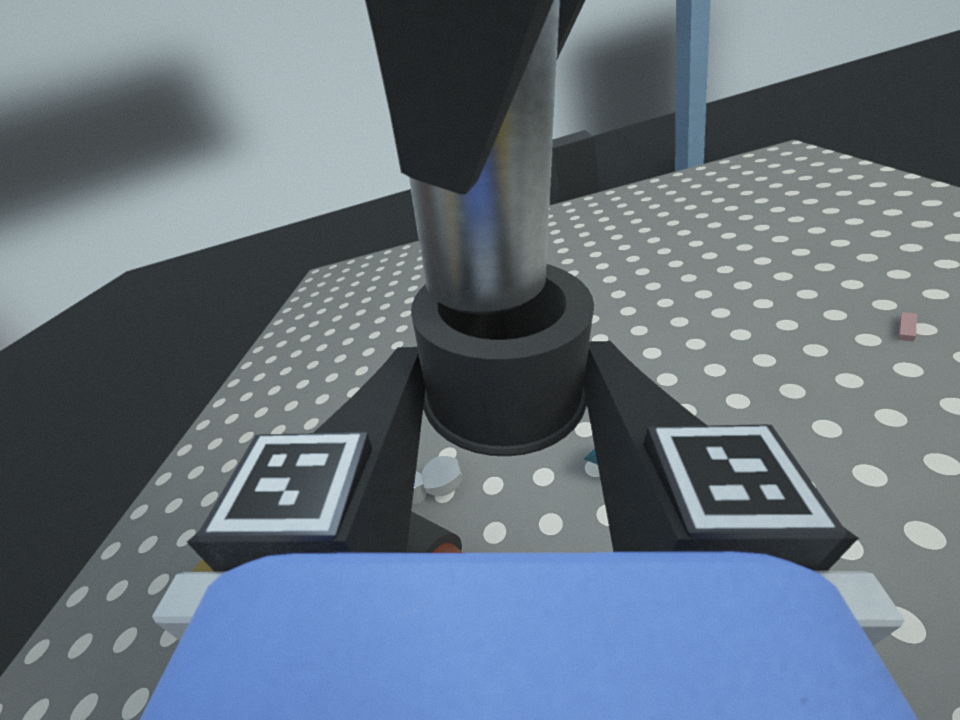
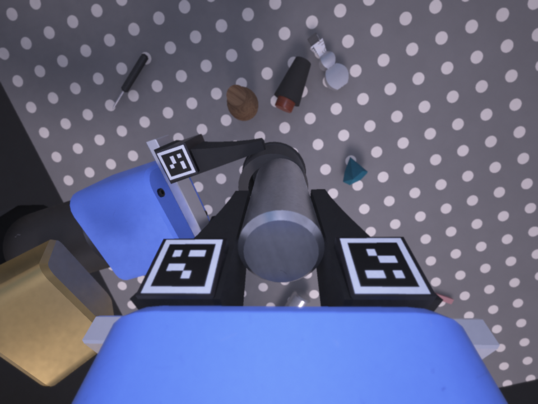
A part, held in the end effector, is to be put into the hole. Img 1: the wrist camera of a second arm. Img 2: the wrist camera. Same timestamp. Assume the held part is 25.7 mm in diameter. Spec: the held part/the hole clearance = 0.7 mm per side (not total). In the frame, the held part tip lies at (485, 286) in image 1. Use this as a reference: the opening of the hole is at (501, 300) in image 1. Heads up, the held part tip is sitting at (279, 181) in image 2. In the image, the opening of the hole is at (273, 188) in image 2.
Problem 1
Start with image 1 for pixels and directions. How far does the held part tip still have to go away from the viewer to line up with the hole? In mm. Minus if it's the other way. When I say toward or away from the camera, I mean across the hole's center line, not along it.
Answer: -4.8
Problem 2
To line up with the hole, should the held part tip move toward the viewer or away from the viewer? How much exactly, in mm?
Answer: 4.8 mm toward
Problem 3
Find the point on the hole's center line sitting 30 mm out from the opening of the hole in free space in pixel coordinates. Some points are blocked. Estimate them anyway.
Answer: (496, 146)
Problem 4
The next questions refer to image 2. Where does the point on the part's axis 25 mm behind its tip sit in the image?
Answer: (280, 199)
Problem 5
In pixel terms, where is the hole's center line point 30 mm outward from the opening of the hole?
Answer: (271, 213)
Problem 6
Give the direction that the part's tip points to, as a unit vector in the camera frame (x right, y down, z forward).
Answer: [0.04, -0.41, 0.91]
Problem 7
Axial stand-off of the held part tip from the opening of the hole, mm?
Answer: 0.8 mm
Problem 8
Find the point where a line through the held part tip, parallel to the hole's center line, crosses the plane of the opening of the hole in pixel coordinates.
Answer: (279, 180)
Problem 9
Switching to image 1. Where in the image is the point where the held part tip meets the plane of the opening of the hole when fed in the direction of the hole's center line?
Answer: (486, 289)
